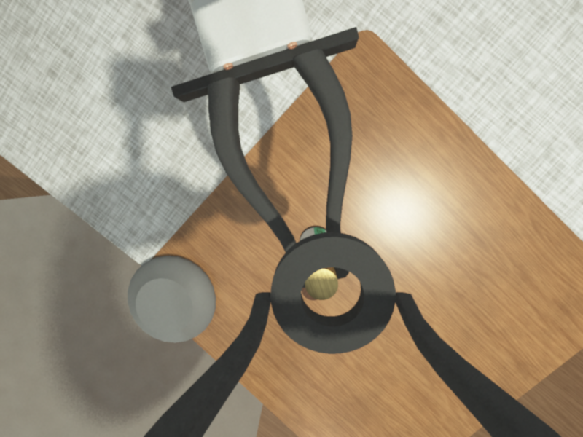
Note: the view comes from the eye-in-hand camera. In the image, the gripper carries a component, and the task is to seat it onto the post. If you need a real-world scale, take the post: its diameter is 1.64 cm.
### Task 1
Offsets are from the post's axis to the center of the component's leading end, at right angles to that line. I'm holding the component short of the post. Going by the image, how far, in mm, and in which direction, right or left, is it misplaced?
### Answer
3.9 mm, right
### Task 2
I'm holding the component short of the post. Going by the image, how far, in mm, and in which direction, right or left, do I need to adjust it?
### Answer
3.9 mm, left
